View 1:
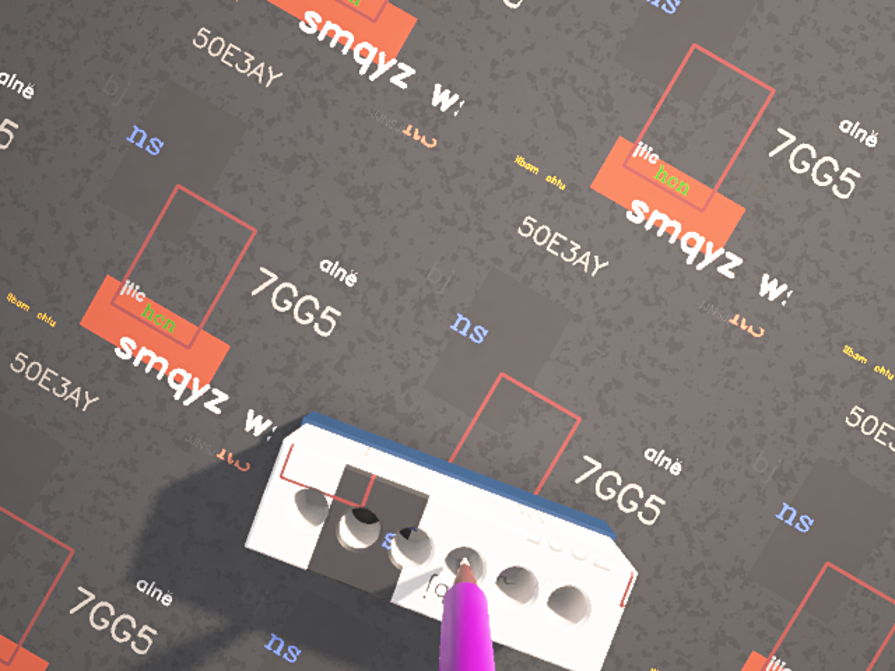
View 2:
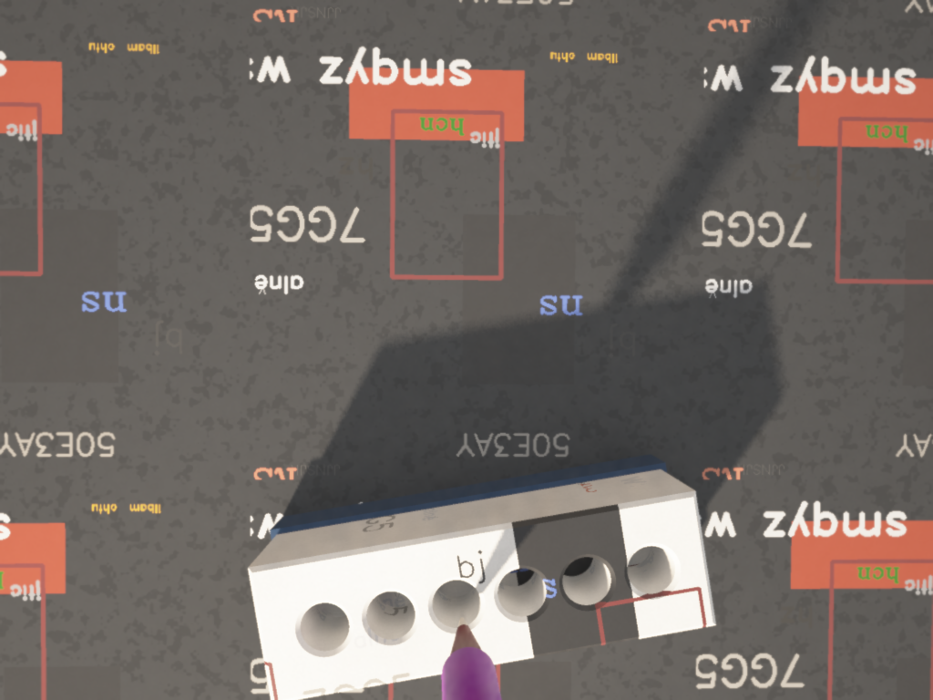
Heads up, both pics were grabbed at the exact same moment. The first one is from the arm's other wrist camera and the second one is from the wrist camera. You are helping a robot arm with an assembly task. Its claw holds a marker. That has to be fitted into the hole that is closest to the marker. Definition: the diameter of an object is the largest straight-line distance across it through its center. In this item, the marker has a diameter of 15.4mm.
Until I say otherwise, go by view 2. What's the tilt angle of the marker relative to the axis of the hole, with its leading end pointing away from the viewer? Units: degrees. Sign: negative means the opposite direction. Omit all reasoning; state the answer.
0
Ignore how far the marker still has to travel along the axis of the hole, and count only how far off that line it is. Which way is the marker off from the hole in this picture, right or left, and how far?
Right, 2 mm
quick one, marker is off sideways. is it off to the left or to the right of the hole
to the right
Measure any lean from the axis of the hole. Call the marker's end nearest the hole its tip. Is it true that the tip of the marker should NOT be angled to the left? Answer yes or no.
yes
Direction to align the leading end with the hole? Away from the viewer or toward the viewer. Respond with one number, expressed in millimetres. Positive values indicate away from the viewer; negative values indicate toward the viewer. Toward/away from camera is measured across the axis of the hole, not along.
-4
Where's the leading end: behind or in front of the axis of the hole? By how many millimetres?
behind, 4 mm
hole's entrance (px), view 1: [463, 568]
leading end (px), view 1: [464, 559]
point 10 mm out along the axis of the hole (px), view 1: [464, 580]
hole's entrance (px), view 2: [456, 605]
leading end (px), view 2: [462, 619]
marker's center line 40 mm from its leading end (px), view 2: [470, 686]
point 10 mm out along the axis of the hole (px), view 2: [457, 619]
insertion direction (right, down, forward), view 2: [-0.03, -0.02, 1.00]
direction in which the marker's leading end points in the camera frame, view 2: [-0.06, -0.01, 1.00]
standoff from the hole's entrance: 2 mm
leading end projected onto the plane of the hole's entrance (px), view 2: [462, 617]
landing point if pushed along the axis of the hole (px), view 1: [464, 557]
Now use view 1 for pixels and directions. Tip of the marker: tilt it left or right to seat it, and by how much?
Left by 2°
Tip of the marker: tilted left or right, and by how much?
Right by 2°
